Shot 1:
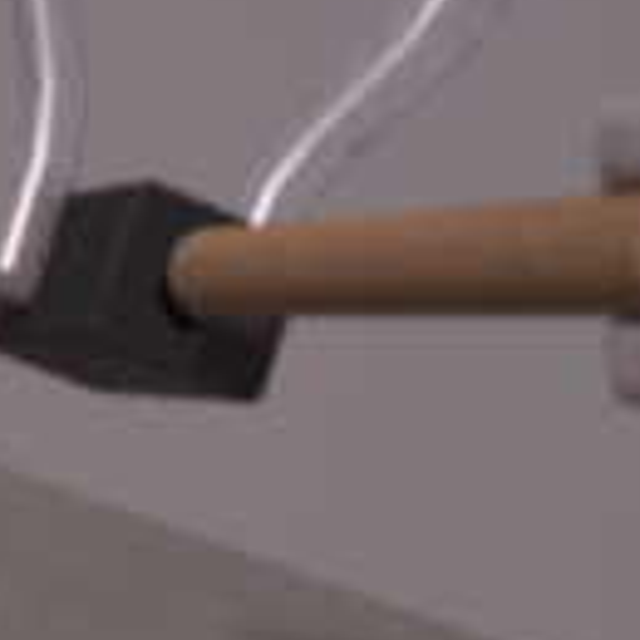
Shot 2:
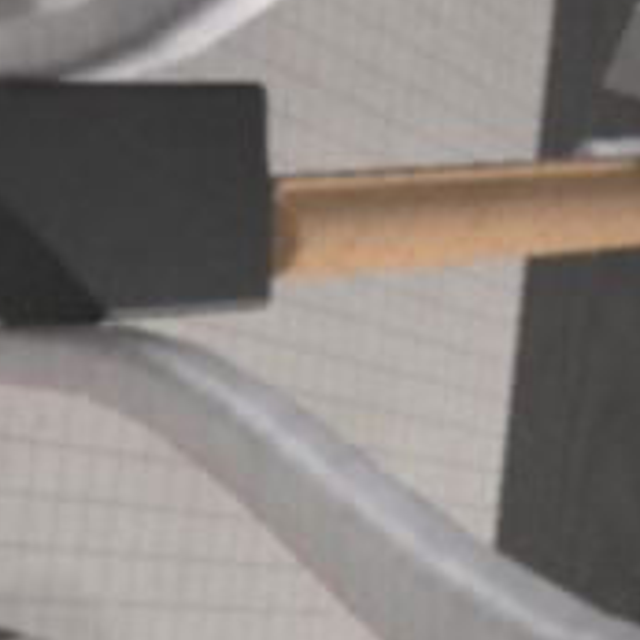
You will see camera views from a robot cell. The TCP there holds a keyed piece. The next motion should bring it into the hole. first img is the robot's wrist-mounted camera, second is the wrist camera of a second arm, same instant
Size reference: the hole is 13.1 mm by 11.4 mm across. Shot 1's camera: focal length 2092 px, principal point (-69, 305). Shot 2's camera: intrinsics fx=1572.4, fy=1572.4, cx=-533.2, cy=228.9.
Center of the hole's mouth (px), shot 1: (203, 292)
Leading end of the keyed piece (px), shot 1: (208, 274)
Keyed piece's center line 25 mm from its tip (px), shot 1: (315, 268)
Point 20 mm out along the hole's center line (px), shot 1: (280, 289)
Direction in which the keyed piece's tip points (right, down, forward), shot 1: [-0.32, 0.01, 0.95]
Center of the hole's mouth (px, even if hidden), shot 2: (189, 197)
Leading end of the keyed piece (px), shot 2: (258, 236)
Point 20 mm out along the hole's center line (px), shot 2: (311, 192)
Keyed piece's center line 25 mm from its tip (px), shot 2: (402, 224)
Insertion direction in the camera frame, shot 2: [-0.91, 0.04, -0.42]
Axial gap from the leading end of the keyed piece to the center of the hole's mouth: 10.6 mm
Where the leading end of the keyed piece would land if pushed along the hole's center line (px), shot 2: (193, 239)
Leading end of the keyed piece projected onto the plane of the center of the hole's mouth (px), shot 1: (170, 276)
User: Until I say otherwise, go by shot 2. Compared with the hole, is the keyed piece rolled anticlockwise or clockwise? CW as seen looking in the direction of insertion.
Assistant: Anticlockwise
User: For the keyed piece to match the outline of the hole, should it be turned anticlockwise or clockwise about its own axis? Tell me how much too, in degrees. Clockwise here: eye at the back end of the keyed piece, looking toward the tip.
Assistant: 15 degrees clockwise
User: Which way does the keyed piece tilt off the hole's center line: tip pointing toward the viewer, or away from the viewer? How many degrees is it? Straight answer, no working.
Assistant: 0 degrees
